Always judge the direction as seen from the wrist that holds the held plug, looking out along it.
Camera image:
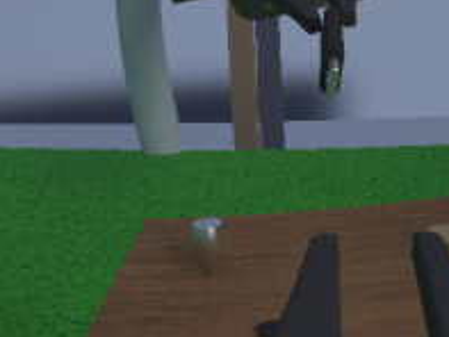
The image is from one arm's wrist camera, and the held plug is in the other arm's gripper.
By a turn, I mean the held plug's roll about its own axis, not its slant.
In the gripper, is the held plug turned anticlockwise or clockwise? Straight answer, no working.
anticlockwise
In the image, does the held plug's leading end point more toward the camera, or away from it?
toward
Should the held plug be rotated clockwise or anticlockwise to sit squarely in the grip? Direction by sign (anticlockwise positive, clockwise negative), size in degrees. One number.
-16
